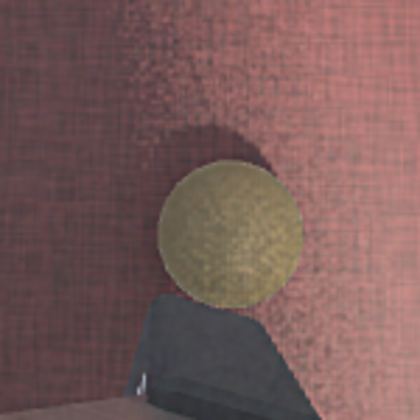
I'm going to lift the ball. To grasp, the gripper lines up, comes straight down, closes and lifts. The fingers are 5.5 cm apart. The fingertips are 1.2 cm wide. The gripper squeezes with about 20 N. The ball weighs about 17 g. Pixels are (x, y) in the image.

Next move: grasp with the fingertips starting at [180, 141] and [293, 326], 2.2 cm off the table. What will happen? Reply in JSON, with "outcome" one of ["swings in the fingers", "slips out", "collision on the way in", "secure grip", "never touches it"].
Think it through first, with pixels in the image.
Way in: clear.
The fingers overlap it by 1.5 cm from their tips.
Width at the pads: 3.6 cm
Once gripped, the pads press on it about 10° from head-on.
Weight: about 17 g
Center of mass: [230, 233], 0.1 cm horizontally from the middle of where it's gripped
The pads can hold that.
Answer: {"outcome": "secure grip"}
